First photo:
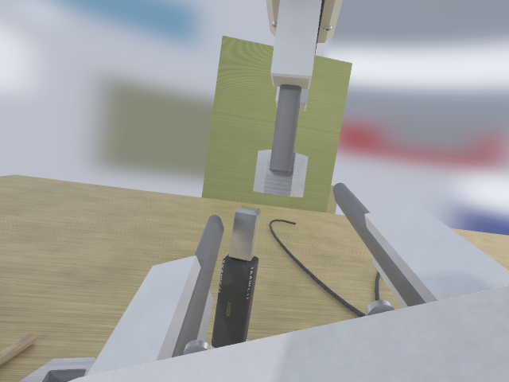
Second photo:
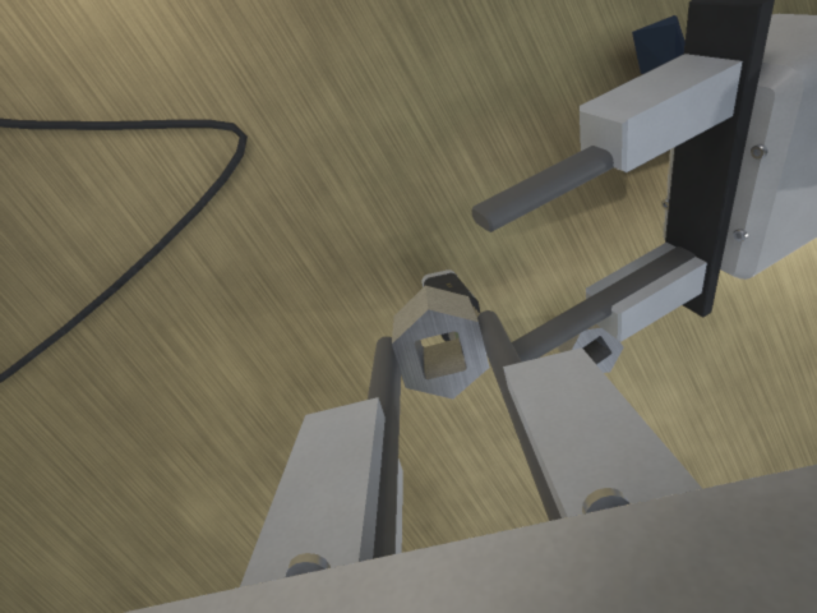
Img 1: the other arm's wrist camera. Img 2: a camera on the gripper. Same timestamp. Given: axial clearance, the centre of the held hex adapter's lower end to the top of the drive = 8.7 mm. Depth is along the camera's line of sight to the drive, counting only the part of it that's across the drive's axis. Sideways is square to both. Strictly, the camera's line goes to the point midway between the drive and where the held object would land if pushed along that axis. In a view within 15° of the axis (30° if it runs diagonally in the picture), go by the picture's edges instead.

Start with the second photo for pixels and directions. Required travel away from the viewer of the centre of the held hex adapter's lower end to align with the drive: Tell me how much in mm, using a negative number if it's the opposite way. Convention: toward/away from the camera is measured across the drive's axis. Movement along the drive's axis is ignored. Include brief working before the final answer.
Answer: The second photo: leading end at (436, 325), drive at (475, 344)
The first photo: leading end at (277, 194), drive at (248, 208)
Let g be the gap along the axis, d the offset away from the second photo's camera, and s the offset to the right in the second photo
s ≈ -9.0 mm
In the second photo it looks -12.1 mm out along the axis: 0.4 g + 0.91 d + 0.06 s = -12.1
In the first photo it looks 10.4 mm out along the axis: 0.98 g - 0.02 d - 0.18 s = 10.4
Solving: g = 8.6 mm, d = -16.5 mm
Answer: 16.5
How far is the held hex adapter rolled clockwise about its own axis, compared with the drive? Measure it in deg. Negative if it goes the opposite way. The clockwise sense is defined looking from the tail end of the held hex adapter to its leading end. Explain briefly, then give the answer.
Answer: Across its leading end, its midline runs from (400, 335) to (473, 316)
Matched to the drive, that would run from (399, 332) to (473, 318)
So it's rolled about 4° anticlockwise
Answer: -4
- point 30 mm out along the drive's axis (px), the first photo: (256, 154)
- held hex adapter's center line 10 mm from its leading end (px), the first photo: (279, 177)
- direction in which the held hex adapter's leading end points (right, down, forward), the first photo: [-0.13, 0.99, 0.01]
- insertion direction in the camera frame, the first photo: [-0.15, 0.98, 0.11]
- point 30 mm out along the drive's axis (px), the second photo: (496, 378)
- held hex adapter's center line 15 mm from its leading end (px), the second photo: (439, 343)
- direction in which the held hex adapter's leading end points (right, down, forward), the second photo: [0.00, -0.32, 0.95]
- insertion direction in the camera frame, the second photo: [-0.08, -0.27, 0.96]
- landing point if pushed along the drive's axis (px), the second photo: (433, 318)
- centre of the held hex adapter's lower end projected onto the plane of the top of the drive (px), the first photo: (275, 209)
